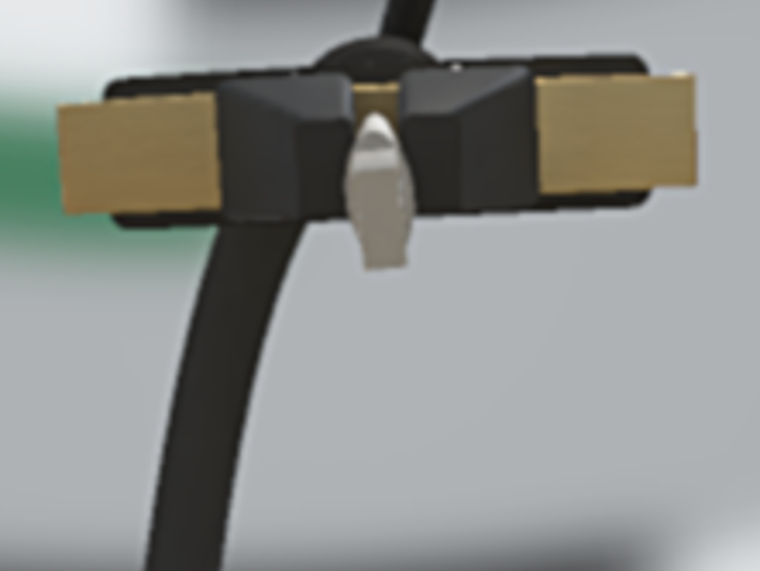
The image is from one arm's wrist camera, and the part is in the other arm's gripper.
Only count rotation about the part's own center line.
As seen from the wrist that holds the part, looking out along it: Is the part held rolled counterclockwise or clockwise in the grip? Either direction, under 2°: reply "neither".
Clockwise

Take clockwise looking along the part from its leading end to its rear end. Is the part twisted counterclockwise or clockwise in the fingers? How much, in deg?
Counterclockwise, 4°
